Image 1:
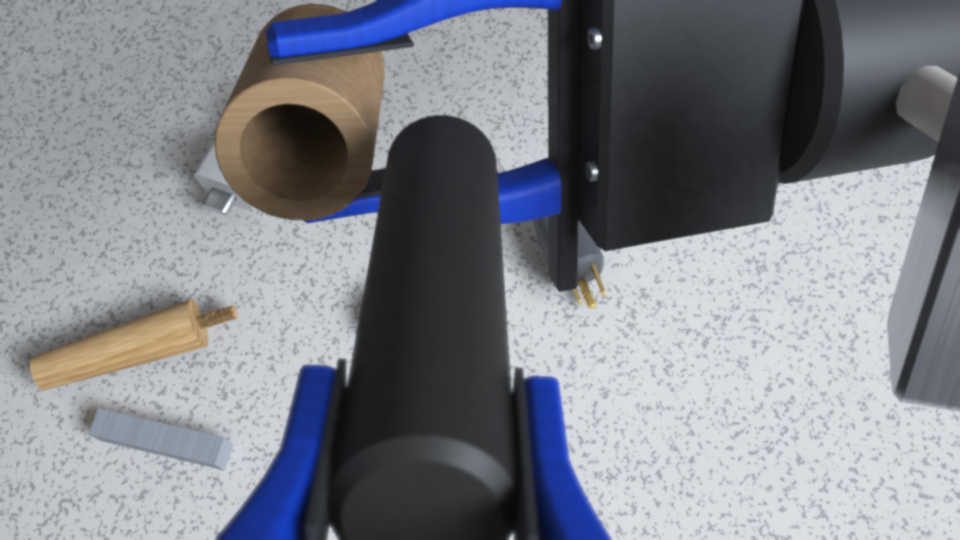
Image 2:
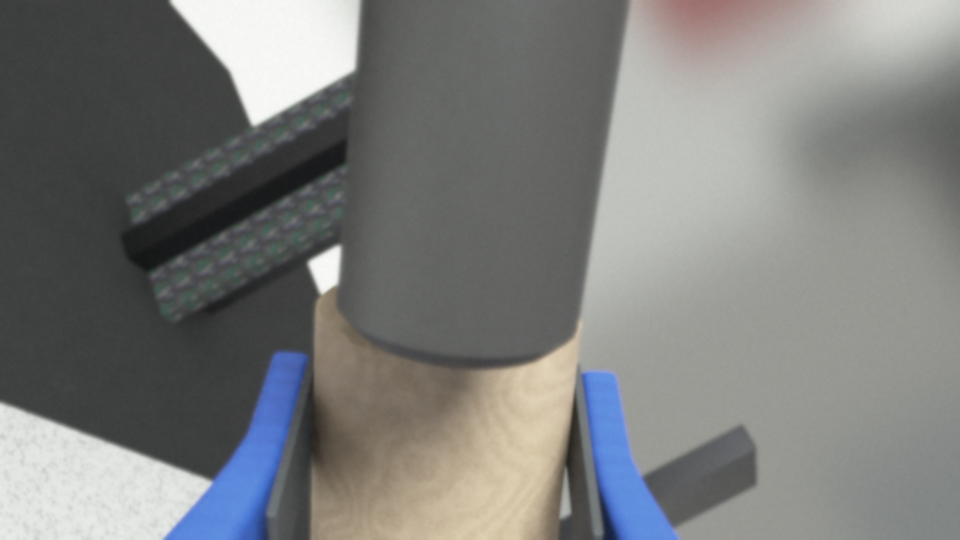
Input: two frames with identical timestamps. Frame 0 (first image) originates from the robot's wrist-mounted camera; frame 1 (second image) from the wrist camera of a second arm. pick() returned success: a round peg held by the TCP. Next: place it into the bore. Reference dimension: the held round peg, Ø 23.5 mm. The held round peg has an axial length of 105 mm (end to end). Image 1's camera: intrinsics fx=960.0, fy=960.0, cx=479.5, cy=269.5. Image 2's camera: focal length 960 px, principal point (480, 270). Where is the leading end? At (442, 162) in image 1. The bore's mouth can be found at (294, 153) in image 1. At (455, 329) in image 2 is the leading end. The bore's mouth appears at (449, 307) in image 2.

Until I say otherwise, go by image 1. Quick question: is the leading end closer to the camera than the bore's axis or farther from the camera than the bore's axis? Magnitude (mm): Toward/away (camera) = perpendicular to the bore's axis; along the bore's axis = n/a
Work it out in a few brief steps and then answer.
Image 1: leading end at (442, 162), bore at (294, 153)
Image 2: leading end at (455, 329), bore at (449, 307)
Let g be the gap along the axis, d the offset away from image 1's camera, and s the offset to the right in image 1
s ≈ 32.0 mm
In image 1 it looks -7.3 mm out along the axis: 0.46 g + 0.88 d - 0.14 s = -7.3
In image 2 it looks -2.2 mm out along the axis: 0.94 g + 0.08 d - 0.34 s = -2.2
Solving: g = 9.9 mm, d = -8.4 mm
=> 8.4 mm closer

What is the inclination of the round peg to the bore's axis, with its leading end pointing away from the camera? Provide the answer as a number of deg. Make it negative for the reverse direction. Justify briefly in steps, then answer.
Leading end at (442, 162)
50 mm back along its center line: (435, 283)
If it were straight, that would be at (441, 295)
The difference has a component of 10.6 px closer to the camera
At about 4.88 px/mm, that's 10.6 / 4.88 = 2.2 mm
Its tail end leans asin(2.2 / 50) = 3° that way, so its leading end points farther from the camera
=> 3

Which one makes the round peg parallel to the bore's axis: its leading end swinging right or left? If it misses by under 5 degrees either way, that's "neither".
neither
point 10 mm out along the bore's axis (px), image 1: (288, 174)
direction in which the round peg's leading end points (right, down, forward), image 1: [-0.01, -0.51, 0.86]
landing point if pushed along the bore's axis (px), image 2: (449, 421)
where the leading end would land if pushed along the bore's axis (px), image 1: (442, 142)
